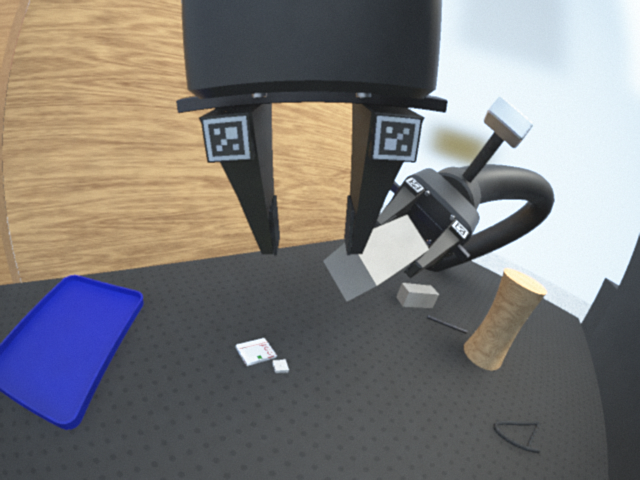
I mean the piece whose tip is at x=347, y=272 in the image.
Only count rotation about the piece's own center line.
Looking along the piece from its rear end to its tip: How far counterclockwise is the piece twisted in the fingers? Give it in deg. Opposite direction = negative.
11
